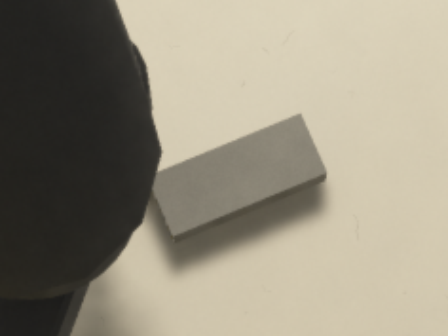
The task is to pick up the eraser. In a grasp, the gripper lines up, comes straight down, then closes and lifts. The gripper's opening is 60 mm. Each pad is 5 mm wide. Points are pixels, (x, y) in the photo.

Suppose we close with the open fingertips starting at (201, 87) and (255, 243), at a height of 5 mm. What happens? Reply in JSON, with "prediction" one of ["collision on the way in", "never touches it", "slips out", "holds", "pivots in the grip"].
{"prediction": "holds"}
